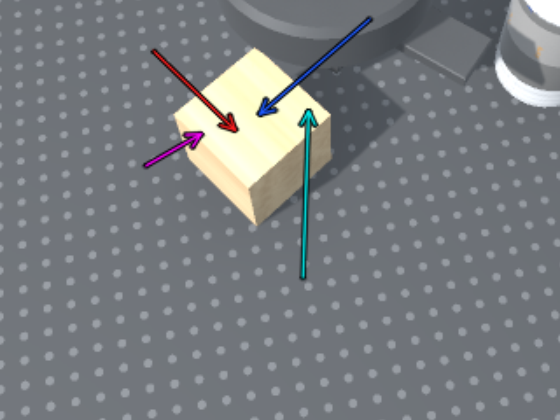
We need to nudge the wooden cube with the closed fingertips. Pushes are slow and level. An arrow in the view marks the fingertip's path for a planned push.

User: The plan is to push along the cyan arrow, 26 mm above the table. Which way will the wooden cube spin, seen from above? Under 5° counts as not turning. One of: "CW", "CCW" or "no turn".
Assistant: CCW
